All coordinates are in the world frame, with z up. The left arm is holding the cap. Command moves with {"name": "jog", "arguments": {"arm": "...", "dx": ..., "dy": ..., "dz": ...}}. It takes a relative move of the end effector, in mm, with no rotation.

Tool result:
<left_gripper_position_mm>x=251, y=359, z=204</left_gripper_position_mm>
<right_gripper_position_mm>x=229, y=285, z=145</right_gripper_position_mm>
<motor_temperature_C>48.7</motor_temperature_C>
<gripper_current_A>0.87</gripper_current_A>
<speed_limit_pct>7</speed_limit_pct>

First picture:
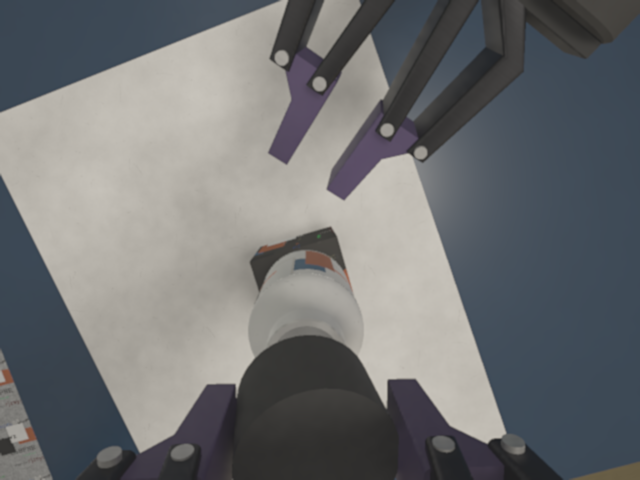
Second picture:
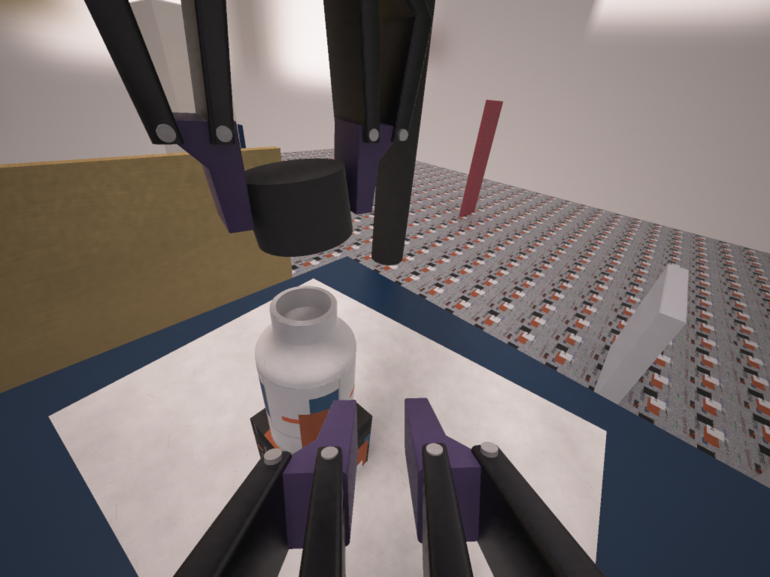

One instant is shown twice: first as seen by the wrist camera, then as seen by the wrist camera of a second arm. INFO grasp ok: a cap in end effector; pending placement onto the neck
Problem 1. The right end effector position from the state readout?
x=229, y=285, z=145
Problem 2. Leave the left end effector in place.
{"name": "jog", "arguments": {"arm": "left", "dx": 0, "dy": 0, "dz": 0}}
